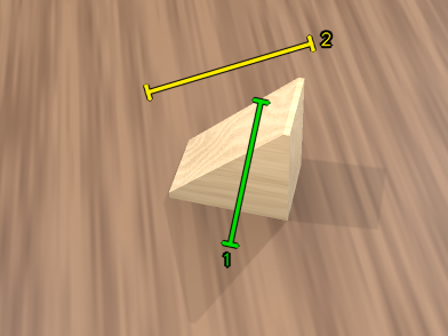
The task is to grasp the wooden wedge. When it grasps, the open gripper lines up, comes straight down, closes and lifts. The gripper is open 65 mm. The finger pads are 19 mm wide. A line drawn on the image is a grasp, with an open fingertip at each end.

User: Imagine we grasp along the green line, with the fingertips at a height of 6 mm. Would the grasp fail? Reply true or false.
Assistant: false
